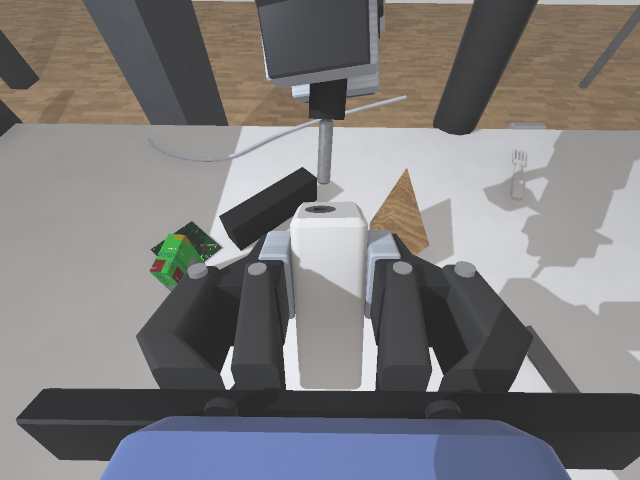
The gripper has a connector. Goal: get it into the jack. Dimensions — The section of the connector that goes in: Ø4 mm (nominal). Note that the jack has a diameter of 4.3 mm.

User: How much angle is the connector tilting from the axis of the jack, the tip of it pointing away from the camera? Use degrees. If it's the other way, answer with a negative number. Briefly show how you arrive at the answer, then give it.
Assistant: If it were straight, the connector would be seen about 82° from end-on
It's seen about 78° from end-on
Its back end leans 82 - 78 = 4° toward the camera, so its tip points away from the camera
=> +4
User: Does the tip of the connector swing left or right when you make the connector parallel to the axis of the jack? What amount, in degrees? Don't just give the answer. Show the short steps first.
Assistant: Tip at (323, 183)
20 mm back along its center line: (326, 111)
If it were straight, that would be at (322, 111)
The difference has a component of 4.7 px right
At about 3.58 px/mm, that's 4.7 / 3.58 = 1.3 mm
Its back end leans asin(1.3 / 20) = 4° that way, so its tip points left
=> 4° right
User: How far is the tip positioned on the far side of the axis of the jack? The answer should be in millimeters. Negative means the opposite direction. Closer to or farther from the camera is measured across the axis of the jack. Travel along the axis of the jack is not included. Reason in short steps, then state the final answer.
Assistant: Tip at (323, 183), jack at (320, 209)
Gap along the axis ≈ 8.1 mm
Pushed straight in, it lands at (323, 209)
Its miss has a component of 0.2 px toward the camera
Scale that way ≈ 0.73 px/mm
Offset = 0.2 / 0.73 = 0.3 mm
=> -0.3
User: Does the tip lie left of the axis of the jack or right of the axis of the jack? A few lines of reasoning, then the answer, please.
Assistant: Tip at (323, 183), jack at (320, 209)
Gap along the axis ≈ 8.1 mm
Pushed straight in, it lands at (323, 209)
Its miss has a component of 3.3 px right
Scale that way ≈ 3.15 px/mm
Offset = 3.3 / 3.15 = 1.0 mm
=> right
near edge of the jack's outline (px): (320, 210)
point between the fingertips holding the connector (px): (330, 86)
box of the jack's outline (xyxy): [313, 207, 327, 210]
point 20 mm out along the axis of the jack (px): (319, 142)
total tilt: 6°
